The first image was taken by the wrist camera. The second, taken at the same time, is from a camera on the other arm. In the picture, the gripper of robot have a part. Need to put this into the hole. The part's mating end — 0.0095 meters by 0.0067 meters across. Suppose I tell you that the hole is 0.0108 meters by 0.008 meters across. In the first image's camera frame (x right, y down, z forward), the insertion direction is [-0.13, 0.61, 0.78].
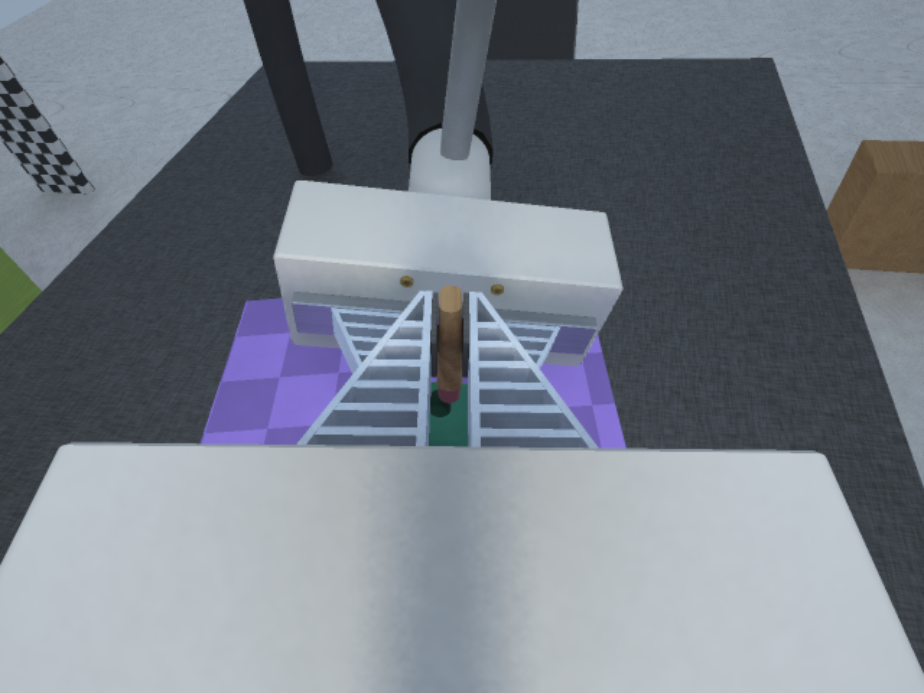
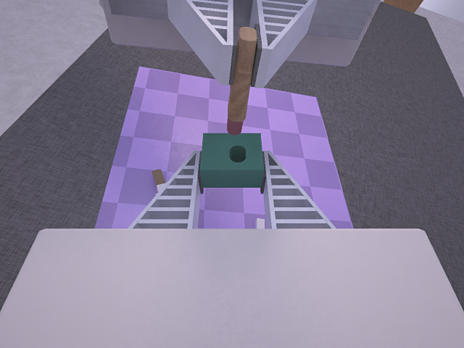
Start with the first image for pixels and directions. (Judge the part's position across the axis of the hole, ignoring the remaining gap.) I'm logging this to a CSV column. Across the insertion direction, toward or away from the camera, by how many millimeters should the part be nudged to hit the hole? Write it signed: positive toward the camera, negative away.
-3.4
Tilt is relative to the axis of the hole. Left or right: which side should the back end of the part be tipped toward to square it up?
Right
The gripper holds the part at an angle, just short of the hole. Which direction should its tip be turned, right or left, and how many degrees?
Left, 5.7 degrees
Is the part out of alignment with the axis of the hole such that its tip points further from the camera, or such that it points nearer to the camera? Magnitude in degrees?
1.1 deg further
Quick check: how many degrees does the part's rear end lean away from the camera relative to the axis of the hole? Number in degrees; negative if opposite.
-1.1
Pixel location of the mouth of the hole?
(439, 403)
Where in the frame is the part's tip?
(449, 391)
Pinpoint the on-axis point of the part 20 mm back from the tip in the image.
(449, 352)
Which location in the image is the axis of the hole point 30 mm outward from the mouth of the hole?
(449, 348)
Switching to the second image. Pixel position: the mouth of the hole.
(237, 153)
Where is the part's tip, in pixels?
(234, 128)
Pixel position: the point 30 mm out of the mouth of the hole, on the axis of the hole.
(239, 104)
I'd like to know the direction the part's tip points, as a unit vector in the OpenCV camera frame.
[-0.10, 0.59, 0.80]
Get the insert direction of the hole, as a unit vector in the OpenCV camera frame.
[0.00, 0.59, 0.81]
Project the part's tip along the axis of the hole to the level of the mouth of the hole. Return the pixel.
(233, 147)
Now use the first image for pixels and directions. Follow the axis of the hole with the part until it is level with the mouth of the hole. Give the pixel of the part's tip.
(444, 413)
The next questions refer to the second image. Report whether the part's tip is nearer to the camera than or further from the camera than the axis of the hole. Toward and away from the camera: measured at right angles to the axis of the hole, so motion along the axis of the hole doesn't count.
Further
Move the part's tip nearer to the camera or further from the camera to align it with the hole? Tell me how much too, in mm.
3.7 mm nearer
